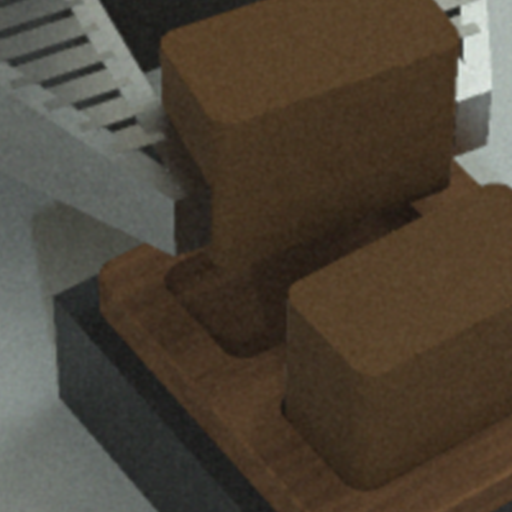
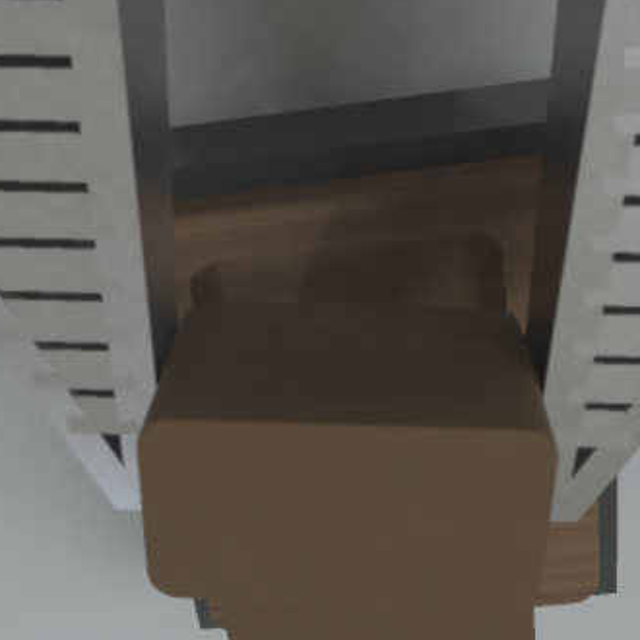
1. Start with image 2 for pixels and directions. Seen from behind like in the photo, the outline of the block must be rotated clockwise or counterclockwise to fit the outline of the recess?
counterclockwise
